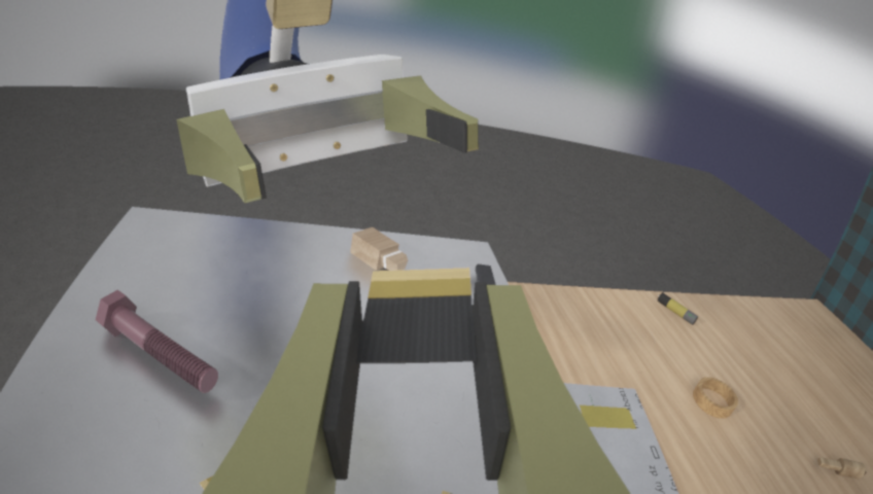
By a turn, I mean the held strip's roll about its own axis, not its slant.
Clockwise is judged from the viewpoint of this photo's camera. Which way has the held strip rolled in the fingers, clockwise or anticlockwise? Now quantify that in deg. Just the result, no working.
Anticlockwise, 5 deg

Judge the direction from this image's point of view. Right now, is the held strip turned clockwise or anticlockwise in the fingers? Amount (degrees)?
Anticlockwise, 5 deg

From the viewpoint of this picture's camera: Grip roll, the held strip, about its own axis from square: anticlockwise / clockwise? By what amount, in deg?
Anticlockwise, 5 deg
